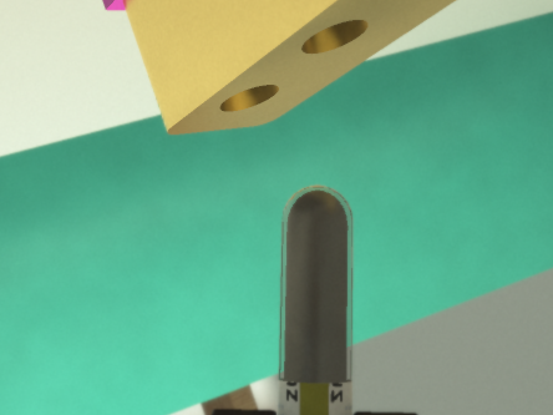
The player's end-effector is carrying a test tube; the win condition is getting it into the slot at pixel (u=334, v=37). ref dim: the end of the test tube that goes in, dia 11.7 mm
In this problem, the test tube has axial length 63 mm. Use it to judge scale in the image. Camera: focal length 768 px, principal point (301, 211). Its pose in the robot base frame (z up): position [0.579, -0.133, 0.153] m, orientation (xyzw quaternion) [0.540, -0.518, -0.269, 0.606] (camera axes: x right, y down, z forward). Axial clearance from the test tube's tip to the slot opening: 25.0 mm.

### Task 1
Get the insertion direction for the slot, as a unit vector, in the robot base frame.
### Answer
[0.00, 0.00, -1.00]
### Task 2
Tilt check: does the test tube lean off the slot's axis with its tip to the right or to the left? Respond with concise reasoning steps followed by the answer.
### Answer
Tip at (317, 186)
30 mm back along its center line: (315, 372)
If it were straight, that would be at (381, 361)
The difference has a component of 65.4 px to the left
At about 6.24 px/mm, that's 65.4 / 6.24 = 10.5 mm
Its rear end leans asin(10.5 / 30) = 20° that way, so its tip points to the right
Answer: right
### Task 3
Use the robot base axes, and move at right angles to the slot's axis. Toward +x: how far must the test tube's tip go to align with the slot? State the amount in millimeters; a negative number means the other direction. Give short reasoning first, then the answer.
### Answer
Move to the right ≈ 11.5 mm, along [0.45, -0.89, 0.00]
Move away from the viewer ≈ 7.5 mm, along [-0.89, -0.45, 0.00]
x: 11.5 × 0.45 + 7.5 × -0.89 = -1.5 mm
Answer: -1.5
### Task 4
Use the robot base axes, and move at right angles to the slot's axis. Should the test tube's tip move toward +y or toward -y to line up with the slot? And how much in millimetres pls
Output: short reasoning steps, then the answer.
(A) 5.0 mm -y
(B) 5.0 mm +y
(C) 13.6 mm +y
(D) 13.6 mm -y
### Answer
Move to the right ≈ 11.5 mm, along [0.45, -0.89, 0.00]
Move away from the viewer ≈ 7.5 mm, along [-0.89, -0.45, 0.00]
y: 11.5 × -0.89 + 7.5 × -0.45 = -13.6 mm
Answer: D
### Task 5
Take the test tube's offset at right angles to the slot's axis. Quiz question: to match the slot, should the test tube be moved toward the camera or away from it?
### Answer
Away from it
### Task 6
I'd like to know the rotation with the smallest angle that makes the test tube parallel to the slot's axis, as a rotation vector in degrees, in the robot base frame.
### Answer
[20, 7, 0]
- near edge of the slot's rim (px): (332, 25)
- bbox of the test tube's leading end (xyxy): [310, 185, 324, 187]
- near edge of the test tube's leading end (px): (317, 185)
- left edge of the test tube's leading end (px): (310, 186)
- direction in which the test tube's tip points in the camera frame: [0.02, -0.99, 0.14]
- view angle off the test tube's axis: 80 degrees
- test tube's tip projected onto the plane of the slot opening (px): (267, 48)
